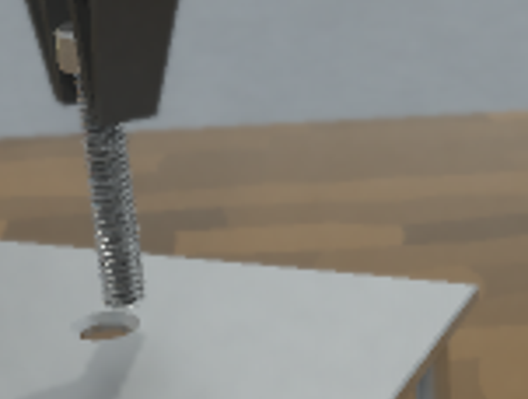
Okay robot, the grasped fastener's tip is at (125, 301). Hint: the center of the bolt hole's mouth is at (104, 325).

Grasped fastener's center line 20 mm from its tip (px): (107, 162)
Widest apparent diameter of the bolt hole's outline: 51 px
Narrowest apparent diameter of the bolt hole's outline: 20 px
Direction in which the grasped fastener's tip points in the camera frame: [0.09, 0.94, 0.32]
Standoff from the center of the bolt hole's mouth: 4.1 mm
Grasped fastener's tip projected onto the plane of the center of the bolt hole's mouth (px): (127, 329)
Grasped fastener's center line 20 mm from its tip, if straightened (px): (110, 161)
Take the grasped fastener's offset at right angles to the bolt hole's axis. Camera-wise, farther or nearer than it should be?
Nearer
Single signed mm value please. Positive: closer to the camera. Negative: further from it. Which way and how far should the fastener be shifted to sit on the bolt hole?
-2.2
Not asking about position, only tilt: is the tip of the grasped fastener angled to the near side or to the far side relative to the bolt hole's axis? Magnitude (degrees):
Far side, 1.9°
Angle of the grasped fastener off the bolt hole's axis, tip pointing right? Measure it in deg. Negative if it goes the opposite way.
1.3
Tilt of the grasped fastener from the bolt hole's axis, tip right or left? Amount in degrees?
Right, 1.3°
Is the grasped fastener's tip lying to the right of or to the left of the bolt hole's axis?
Right
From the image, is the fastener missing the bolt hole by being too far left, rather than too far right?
No
